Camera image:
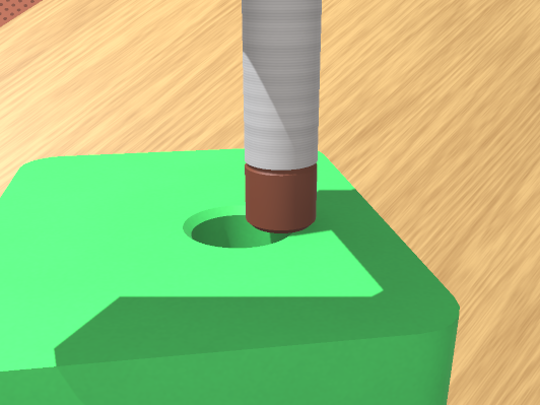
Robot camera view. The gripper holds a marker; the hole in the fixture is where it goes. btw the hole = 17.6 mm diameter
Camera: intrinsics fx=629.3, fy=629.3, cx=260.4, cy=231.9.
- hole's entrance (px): x=239, y=225
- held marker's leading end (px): x=280, y=222
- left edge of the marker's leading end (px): x=251, y=222
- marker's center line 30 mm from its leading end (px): x=281, y=53
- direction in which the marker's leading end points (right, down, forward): [0.01, 0.92, 0.39]
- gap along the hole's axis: 0 mm
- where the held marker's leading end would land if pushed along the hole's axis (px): x=280, y=223
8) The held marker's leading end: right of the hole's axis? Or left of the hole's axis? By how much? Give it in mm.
right, 8 mm
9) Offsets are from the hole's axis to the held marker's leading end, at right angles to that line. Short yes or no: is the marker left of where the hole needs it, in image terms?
No
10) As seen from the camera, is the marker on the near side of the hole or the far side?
far
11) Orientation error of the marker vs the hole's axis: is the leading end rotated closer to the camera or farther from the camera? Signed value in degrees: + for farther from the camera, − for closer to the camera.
0
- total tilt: 1°
